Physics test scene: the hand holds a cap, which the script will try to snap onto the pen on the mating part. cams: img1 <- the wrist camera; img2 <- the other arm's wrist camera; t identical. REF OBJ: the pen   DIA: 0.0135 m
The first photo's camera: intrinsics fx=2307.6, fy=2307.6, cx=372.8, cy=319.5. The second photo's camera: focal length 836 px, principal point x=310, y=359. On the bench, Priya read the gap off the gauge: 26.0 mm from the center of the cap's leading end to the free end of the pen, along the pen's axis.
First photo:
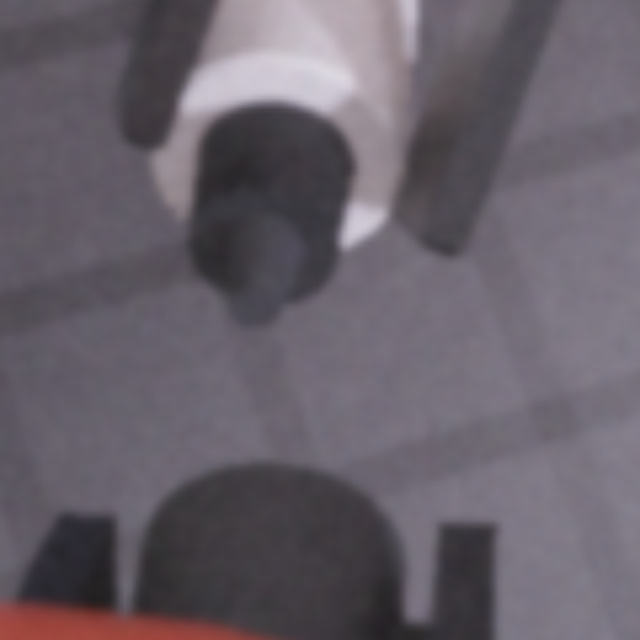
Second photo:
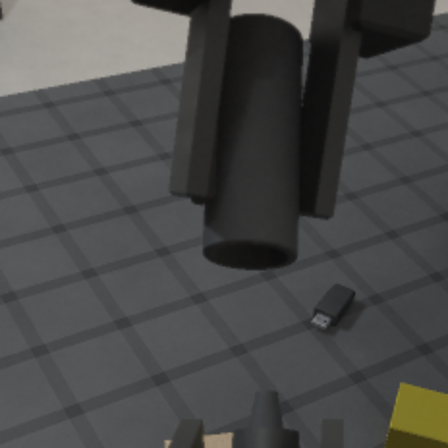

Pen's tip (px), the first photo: x=255, y=309
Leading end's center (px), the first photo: x=274, y=557
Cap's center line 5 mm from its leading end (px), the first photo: x=268, y=610
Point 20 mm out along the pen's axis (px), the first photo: x=228, y=494
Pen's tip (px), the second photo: x=266, y=392
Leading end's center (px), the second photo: x=250, y=256
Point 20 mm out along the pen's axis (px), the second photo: x=268, y=289
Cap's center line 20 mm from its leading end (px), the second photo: x=253, y=158
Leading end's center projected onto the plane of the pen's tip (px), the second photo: x=247, y=390
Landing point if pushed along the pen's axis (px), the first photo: x=304, y=310
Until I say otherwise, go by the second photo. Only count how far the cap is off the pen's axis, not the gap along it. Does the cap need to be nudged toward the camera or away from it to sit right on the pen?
Away from it
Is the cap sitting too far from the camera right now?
No
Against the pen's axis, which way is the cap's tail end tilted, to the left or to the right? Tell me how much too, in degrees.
1 degree right
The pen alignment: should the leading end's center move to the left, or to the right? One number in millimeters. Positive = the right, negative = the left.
3.6
